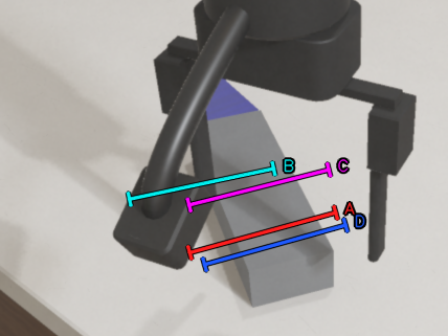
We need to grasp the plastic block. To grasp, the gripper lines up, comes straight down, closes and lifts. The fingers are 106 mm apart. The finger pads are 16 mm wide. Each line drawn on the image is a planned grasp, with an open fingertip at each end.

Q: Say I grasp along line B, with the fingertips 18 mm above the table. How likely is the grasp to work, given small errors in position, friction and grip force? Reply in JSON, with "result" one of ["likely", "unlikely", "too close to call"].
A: {"result": "unlikely"}
